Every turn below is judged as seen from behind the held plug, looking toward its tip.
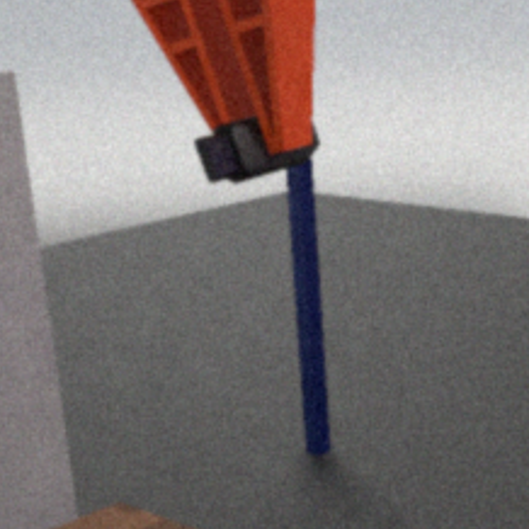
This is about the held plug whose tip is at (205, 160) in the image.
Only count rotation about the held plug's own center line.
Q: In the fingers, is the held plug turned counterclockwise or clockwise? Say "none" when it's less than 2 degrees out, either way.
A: Clockwise
